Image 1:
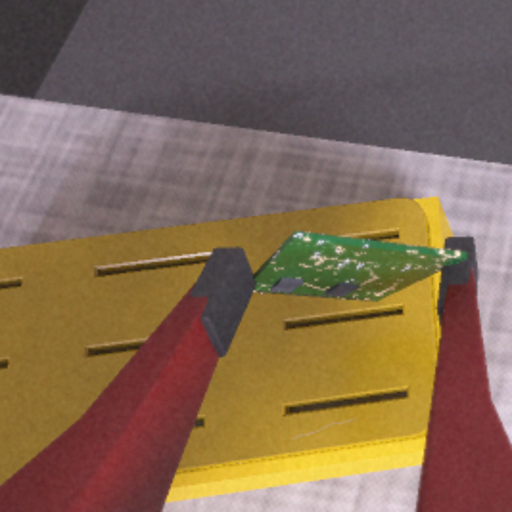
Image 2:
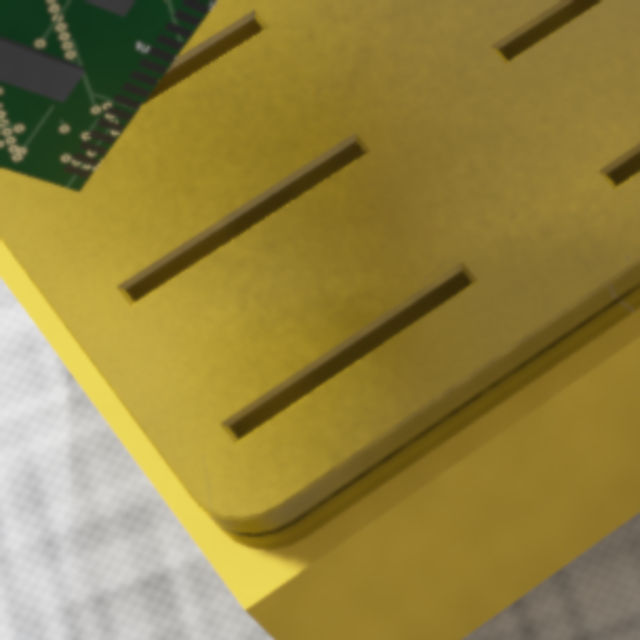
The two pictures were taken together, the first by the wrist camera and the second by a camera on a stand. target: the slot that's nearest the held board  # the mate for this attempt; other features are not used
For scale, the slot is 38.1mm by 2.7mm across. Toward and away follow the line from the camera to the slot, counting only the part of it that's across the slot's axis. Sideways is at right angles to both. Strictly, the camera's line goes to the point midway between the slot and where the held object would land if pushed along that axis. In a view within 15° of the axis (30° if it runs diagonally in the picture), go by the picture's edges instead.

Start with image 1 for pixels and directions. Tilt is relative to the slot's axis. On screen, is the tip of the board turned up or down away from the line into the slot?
up
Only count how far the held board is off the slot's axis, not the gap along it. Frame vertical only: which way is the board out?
Toward the bottom
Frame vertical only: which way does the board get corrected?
Toward the top
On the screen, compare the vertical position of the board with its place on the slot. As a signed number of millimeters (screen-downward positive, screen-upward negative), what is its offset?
+2 mm
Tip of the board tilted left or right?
Left
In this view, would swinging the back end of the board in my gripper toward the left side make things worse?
No
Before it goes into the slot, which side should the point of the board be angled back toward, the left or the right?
It should be angled back toward the right.
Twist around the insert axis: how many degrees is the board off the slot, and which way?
5.0°, clockwise
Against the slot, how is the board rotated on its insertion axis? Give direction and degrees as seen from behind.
Clockwise 5.0°
